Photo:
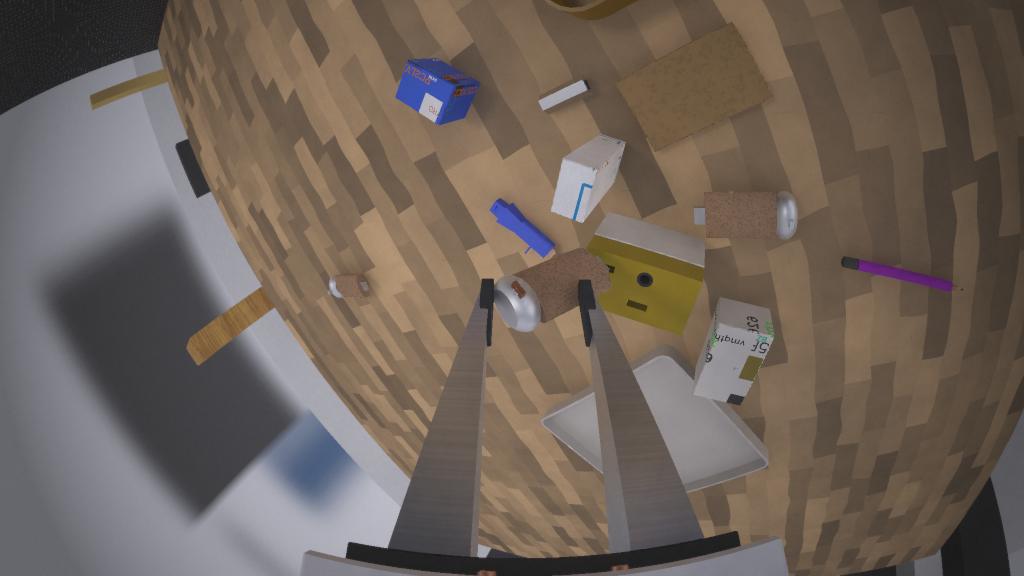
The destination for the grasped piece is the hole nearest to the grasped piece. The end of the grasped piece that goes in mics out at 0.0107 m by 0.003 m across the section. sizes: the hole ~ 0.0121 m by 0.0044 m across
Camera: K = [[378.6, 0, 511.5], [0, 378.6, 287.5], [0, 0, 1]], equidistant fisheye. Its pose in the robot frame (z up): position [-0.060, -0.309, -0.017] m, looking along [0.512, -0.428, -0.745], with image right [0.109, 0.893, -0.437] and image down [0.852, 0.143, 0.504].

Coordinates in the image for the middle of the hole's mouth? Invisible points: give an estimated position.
[604, 267]
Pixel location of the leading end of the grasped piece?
[602, 264]
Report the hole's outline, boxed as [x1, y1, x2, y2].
[593, 260, 615, 273]
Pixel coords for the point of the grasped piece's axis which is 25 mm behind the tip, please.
[569, 279]
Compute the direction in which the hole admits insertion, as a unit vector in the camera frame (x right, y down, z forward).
[0.44, -0.50, 0.75]
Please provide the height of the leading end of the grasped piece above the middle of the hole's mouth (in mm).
5
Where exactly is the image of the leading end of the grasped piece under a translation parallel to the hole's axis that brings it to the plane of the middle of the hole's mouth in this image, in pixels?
[605, 259]
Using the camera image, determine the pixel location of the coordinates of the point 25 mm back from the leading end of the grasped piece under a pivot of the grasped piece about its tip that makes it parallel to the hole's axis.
[590, 287]
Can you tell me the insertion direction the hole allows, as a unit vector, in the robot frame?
[0.00, 0.00, -1.00]
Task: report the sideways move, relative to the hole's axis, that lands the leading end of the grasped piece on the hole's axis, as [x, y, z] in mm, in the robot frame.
[4.7, -0.6, 0.0]
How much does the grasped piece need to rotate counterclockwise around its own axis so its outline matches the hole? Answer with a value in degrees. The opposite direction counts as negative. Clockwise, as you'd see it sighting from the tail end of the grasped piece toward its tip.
18
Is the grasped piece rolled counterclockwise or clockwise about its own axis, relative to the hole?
Clockwise
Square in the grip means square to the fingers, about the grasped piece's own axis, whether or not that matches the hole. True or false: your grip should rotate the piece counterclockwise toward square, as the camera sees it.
True
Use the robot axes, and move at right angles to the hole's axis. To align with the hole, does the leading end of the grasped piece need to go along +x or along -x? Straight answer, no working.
+x
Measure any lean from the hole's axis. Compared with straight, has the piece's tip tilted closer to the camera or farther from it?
Closer to the camera.
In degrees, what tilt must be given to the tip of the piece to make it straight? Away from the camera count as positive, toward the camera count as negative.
+11°
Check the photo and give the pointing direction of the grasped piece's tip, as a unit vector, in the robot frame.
[0.03, 0.48, -0.88]
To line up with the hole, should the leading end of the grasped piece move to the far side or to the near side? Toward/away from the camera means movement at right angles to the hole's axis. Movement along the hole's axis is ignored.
Far side
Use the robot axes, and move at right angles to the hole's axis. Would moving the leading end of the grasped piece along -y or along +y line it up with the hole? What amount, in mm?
1 mm -y
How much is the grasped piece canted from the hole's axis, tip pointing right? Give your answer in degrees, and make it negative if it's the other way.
27
